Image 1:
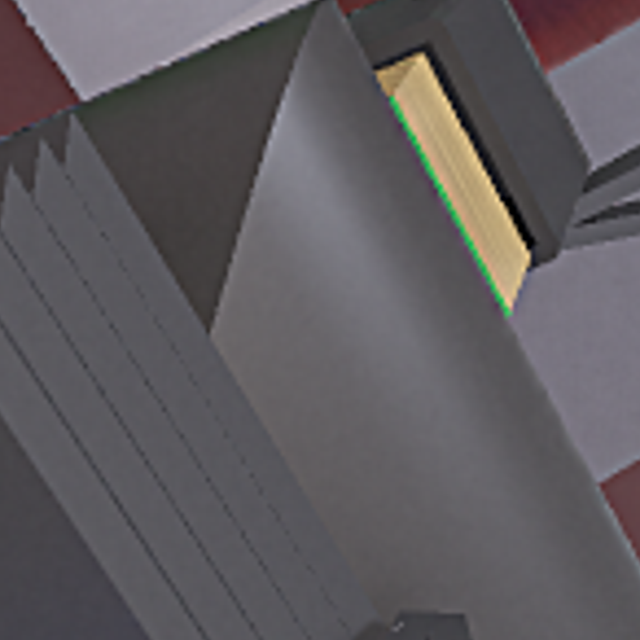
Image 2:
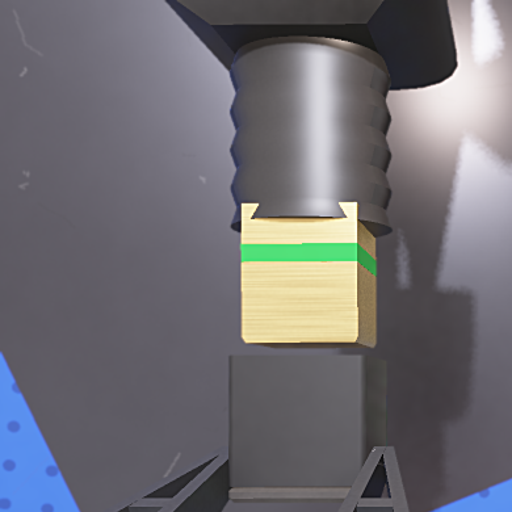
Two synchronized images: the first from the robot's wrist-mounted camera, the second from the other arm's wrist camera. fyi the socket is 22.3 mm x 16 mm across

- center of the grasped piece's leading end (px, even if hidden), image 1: (406, 184)
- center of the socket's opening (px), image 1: (411, 176)
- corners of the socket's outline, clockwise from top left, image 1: (281, 105), (430, 40), (537, 245), (393, 305)
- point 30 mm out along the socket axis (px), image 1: (343, 286)
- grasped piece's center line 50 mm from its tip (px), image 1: (280, 397)
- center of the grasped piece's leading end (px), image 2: (313, 345)
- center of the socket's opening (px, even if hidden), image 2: (313, 358)
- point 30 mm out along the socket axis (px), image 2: (313, 211)
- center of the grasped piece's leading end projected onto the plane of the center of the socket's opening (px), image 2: (313, 358)
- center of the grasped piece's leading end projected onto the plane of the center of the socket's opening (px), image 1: (411, 176)

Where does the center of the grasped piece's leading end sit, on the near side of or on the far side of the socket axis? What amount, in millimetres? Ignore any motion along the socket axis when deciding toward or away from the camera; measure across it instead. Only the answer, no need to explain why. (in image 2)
0.0 mm
